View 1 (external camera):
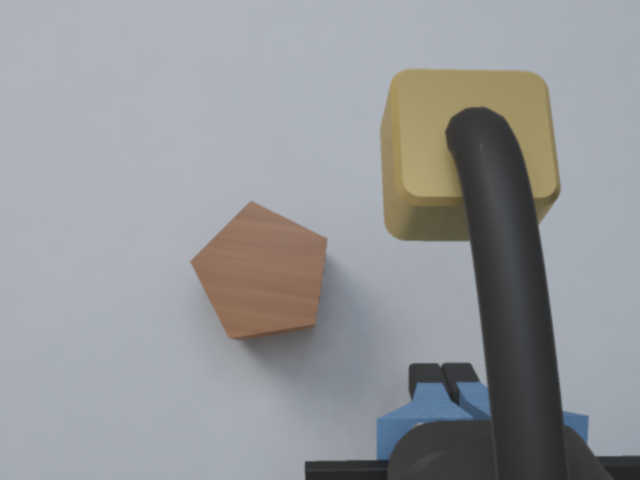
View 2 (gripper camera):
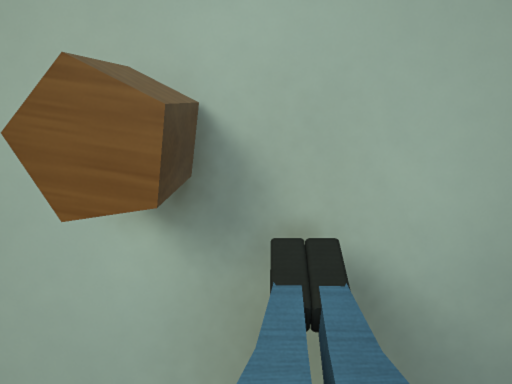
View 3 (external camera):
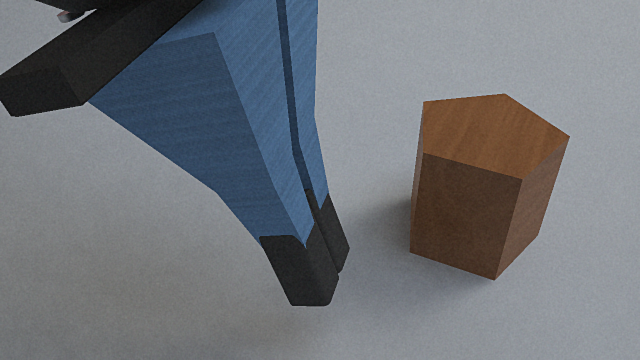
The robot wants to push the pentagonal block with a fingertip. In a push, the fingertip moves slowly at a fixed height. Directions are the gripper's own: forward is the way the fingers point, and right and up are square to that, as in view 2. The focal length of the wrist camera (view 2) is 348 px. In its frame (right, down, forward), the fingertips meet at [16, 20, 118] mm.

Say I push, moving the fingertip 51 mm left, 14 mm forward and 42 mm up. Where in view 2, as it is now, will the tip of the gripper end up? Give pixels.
[144, 120]

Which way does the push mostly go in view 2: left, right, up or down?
left

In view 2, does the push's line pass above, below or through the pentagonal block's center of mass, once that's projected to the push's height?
Above it

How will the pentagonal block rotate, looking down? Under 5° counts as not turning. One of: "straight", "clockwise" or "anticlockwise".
anticlockwise
